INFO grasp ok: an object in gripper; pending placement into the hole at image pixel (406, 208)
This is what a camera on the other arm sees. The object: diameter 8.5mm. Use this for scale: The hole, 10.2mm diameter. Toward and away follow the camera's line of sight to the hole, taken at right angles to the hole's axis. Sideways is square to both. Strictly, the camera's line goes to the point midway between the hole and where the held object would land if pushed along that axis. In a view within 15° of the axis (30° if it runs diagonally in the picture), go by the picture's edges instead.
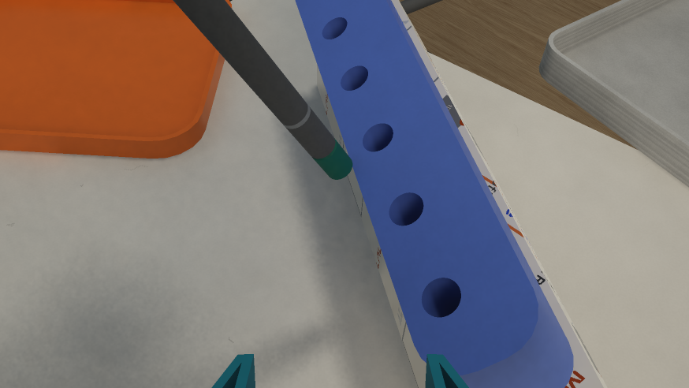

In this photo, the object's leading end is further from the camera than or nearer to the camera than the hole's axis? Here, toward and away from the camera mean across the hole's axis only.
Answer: further
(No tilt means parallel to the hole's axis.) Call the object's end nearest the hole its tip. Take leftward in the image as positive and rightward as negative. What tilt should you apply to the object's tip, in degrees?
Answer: -2°
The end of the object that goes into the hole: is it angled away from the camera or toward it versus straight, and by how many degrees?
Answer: Away from the camera, 4°
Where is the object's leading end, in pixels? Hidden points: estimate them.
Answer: (341, 168)
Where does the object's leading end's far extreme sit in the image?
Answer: (335, 162)
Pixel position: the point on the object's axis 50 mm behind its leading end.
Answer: (255, 67)
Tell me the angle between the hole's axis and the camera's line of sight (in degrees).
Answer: 36°
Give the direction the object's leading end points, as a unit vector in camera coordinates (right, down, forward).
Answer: [0.41, 0.48, 0.78]
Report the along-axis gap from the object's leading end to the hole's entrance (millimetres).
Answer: 1.5 mm
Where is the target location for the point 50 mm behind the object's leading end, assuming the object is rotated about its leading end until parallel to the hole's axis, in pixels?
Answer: (245, 65)
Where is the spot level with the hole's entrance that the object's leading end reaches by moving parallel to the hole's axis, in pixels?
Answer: (343, 171)
